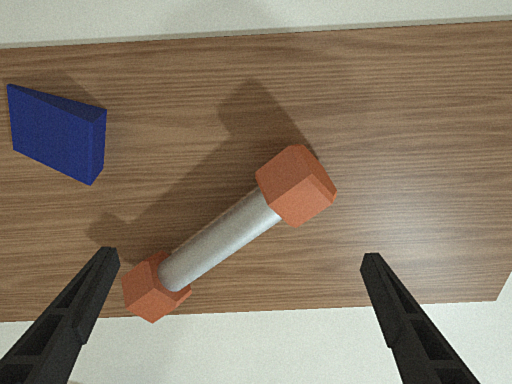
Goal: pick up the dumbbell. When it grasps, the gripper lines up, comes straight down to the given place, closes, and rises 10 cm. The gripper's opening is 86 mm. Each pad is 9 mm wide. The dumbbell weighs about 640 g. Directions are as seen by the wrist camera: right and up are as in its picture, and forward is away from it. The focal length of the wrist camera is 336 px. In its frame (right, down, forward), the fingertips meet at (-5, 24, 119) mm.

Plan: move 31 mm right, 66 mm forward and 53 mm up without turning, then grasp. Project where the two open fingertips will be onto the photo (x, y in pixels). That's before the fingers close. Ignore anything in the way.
(224, 135) and (379, 140)

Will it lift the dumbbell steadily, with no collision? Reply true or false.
false

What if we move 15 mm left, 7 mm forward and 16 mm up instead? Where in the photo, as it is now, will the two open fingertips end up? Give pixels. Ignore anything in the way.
(86, 209) and (316, 215)

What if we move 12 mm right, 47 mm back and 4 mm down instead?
(84, 317) and (483, 323)

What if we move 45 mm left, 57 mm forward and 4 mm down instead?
(78, 243) and (243, 246)

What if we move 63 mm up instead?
(119, 74) and (361, 84)

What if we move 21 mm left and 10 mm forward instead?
(75, 251) and (300, 255)

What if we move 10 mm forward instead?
(130, 250) and (353, 255)

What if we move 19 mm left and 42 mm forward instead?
(116, 238) and (295, 242)
